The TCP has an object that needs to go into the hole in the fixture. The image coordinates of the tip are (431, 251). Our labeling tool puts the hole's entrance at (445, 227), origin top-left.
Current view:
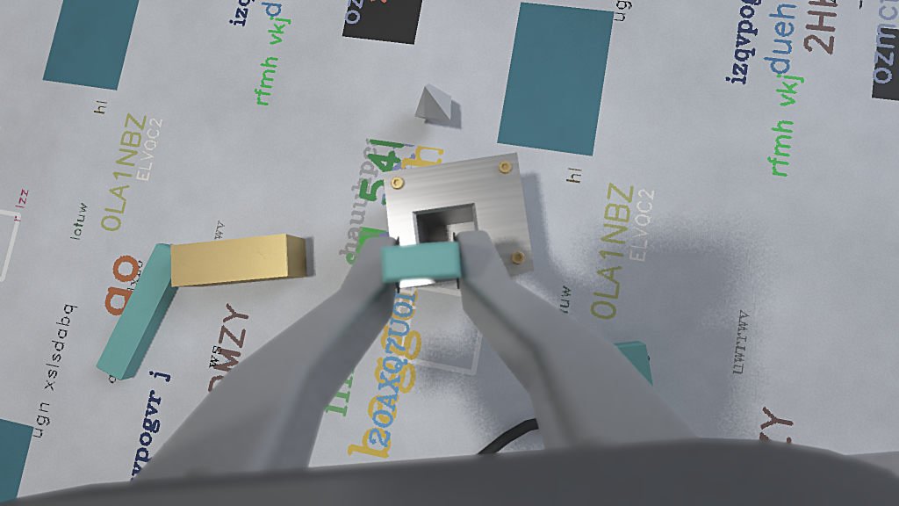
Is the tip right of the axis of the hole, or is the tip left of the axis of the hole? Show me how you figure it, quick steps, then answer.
Tip at (431, 251), hole at (445, 227)
Gap along the axis ≈ 2.8 mm
Pushed straight in, it lands at (432, 252)
Its miss has a component of 13.6 px left
Scale that way ≈ 2.55 px/mm
Offset = 13.6 / 2.55 = 5.3 mm
Answer: Left
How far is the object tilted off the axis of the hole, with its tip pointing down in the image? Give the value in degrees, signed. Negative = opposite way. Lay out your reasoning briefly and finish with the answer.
Tip at (431, 251)
50 mm back along its center line: (425, 258)
If it were straight, that would be at (405, 234)
The difference has a component of 23.7 px down in the image
At about 3.98 px/mm, that's 23.7 / 3.98 = 6.0 mm
Its tail end leans asin(6.0 / 50) = 7° that way, so its tip points up in the image
Answer: -7
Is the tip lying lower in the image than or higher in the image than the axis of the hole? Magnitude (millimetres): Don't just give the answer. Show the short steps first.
Tip at (431, 251), hole at (445, 227)
Gap along the axis ≈ 2.8 mm
Pushed straight in, it lands at (432, 252)
Its miss has a component of 24.5 px down in the image
Scale that way ≈ 2.55 px/mm
Offset = 24.5 / 2.55 = 9.6 mm
Answer: Lower, 9.6 mm
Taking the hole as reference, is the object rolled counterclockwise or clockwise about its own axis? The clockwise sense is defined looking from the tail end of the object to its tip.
Clockwise
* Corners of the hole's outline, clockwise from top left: (415, 214), (472, 206), (476, 241), (419, 249)
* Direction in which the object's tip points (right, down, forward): [-0.02, -0.03, 1.00]
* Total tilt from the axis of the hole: 9°
